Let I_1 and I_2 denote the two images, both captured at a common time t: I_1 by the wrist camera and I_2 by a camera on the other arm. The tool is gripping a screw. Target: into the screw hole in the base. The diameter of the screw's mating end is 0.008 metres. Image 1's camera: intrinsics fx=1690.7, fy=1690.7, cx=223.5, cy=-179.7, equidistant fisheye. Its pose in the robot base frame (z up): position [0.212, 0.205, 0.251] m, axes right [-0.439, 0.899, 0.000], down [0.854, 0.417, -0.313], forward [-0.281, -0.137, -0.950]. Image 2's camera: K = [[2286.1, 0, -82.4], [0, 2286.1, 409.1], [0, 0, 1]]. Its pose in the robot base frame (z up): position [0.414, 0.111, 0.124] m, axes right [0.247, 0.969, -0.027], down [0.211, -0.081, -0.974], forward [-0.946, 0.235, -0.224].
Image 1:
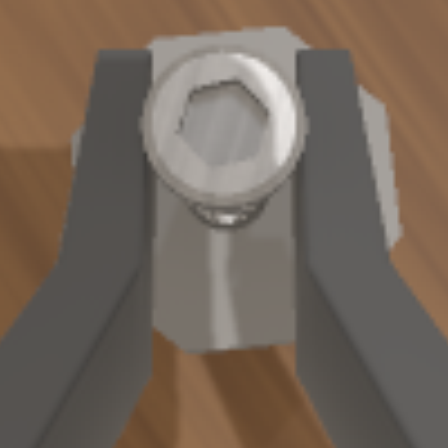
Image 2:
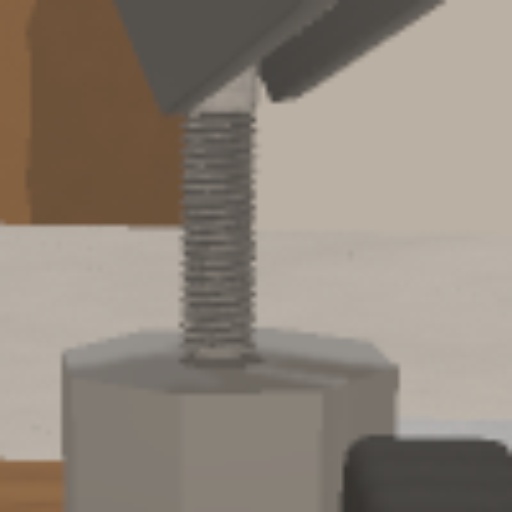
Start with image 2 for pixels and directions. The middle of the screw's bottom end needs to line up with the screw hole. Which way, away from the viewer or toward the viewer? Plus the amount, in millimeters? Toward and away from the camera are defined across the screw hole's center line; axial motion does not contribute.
away, 0.1 mm

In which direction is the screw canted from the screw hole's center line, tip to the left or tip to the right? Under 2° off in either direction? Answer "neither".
neither
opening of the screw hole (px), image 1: [226, 188]
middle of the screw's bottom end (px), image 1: [224, 186]
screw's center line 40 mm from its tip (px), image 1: [223, 137]
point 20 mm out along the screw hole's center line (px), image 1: [227, 167]
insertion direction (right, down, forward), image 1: [0.00, 0.31, 0.95]
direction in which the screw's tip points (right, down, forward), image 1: [0.00, 0.31, 0.95]
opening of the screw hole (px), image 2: [220, 360]
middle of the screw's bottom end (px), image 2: [217, 350]
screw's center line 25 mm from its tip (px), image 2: [218, 108]
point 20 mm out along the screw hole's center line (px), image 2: [221, 168]
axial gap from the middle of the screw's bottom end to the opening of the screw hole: 1.0 mm
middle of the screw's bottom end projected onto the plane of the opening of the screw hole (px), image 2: [217, 360]
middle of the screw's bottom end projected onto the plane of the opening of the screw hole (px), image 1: [224, 187]
